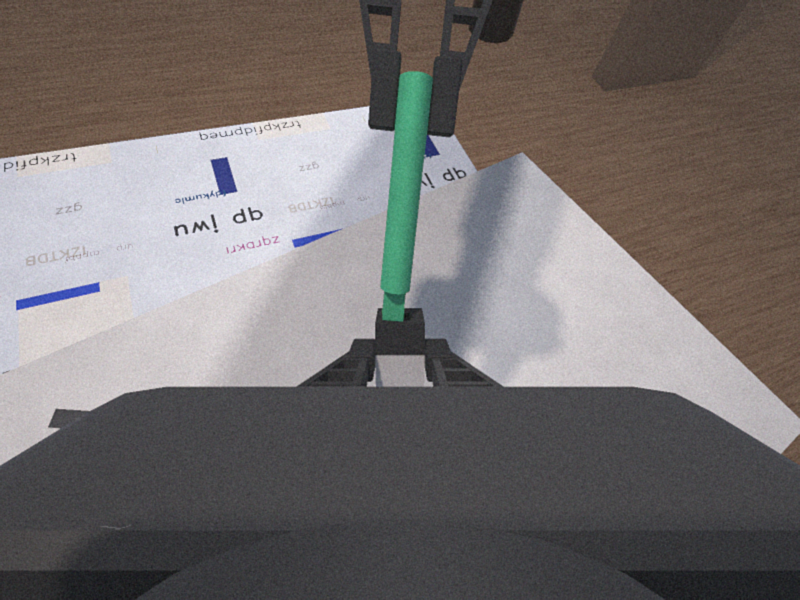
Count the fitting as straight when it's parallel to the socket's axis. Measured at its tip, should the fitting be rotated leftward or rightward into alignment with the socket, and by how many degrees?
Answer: Rightward, 6°
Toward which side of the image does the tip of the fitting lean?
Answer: Left
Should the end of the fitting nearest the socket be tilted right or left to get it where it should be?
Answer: right
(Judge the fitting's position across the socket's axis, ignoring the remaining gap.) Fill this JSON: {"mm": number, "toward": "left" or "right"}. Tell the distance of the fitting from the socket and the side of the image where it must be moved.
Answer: {"mm": 3.0, "toward": "right"}
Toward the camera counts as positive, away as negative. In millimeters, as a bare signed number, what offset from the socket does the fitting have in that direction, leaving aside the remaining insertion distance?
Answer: 3.4
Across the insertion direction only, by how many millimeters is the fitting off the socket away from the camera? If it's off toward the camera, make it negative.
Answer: -3.4 mm
